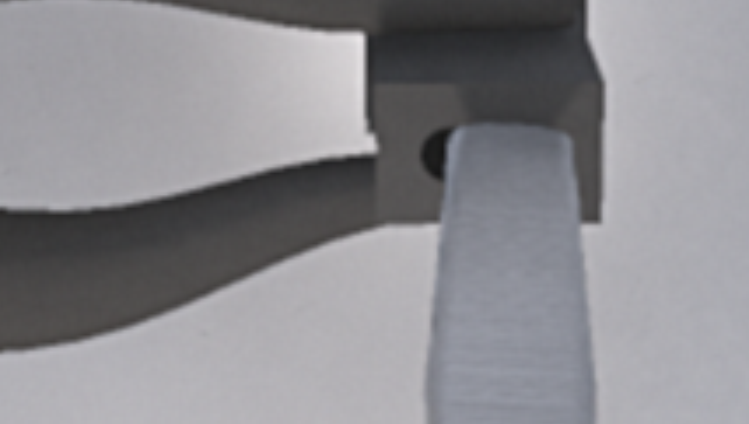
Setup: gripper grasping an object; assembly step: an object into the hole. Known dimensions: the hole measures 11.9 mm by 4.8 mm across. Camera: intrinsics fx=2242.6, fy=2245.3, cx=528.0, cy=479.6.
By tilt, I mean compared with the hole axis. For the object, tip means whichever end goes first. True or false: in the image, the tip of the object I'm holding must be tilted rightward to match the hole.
False

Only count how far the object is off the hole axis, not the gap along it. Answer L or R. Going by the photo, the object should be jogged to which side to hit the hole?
L

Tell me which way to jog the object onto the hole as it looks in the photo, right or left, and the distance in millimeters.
Left, 1.8 millimeters

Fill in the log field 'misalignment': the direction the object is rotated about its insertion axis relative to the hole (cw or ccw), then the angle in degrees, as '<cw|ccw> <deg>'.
cw 3

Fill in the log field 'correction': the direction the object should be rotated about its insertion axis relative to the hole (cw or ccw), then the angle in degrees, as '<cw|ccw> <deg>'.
ccw 3

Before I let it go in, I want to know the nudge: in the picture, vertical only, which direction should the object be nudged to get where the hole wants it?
Down
